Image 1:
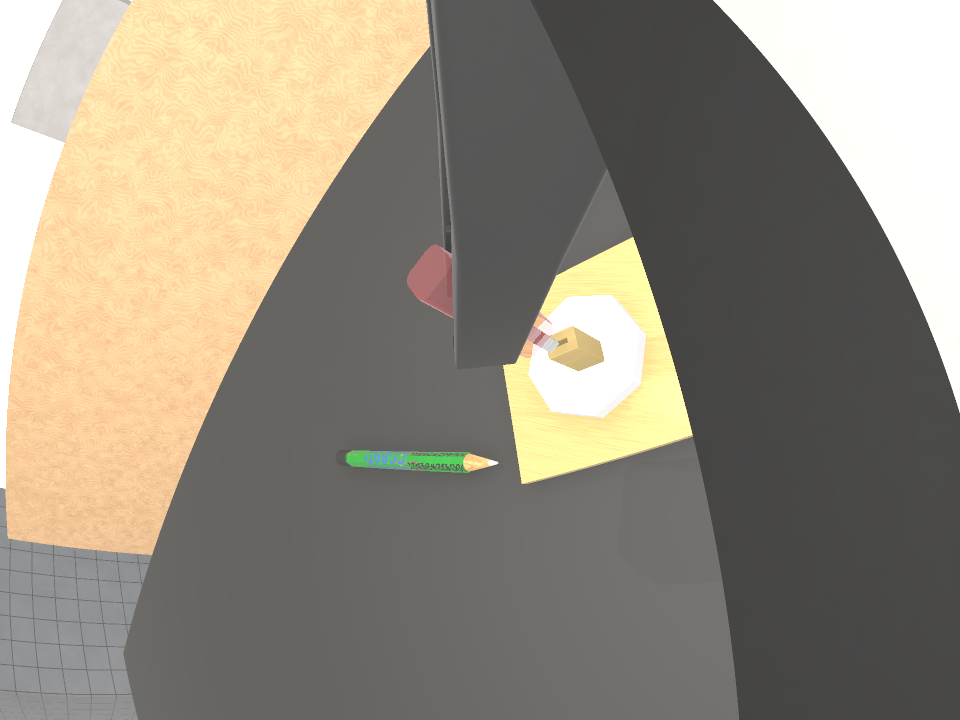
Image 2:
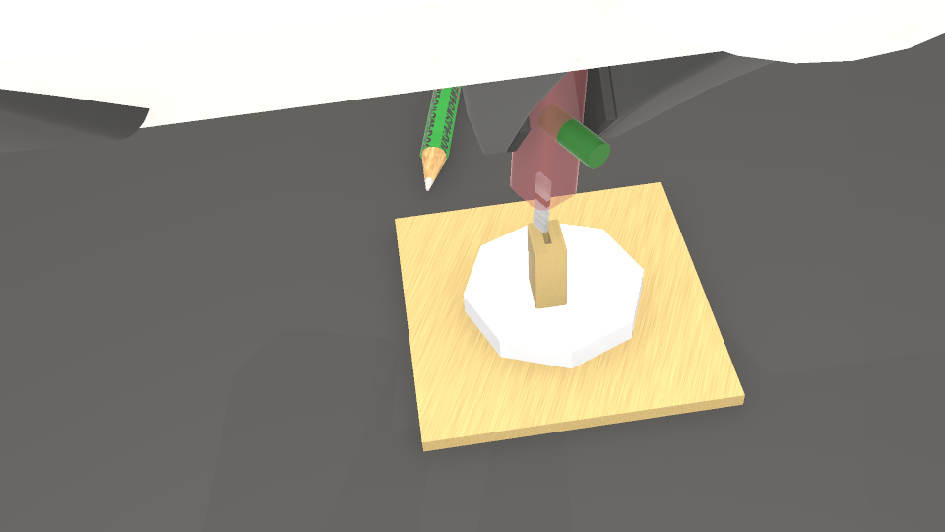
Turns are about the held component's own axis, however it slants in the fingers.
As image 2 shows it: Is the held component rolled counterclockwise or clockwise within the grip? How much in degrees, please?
counterclockwise, 30°

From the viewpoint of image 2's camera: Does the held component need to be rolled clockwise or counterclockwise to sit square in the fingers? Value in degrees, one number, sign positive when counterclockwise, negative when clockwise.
-30

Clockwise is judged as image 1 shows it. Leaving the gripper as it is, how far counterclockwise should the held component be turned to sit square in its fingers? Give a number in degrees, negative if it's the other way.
-30

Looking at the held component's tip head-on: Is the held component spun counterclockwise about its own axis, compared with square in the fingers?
no
